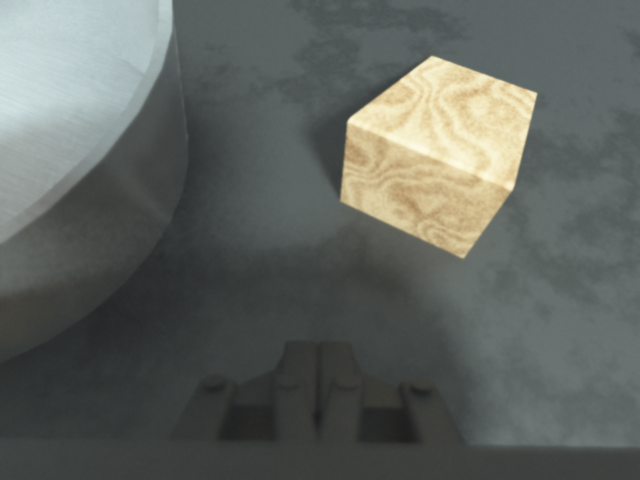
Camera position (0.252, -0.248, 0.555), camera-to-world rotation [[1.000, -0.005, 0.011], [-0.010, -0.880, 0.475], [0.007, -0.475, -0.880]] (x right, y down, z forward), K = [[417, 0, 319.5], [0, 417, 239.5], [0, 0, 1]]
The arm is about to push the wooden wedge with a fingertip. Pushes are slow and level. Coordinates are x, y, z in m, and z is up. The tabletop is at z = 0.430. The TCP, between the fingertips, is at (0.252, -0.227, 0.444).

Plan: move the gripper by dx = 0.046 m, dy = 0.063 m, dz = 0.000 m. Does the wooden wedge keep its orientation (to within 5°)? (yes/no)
no

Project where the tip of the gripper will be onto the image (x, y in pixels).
(455, 173)

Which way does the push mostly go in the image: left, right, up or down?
up

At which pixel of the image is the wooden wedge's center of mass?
(442, 143)
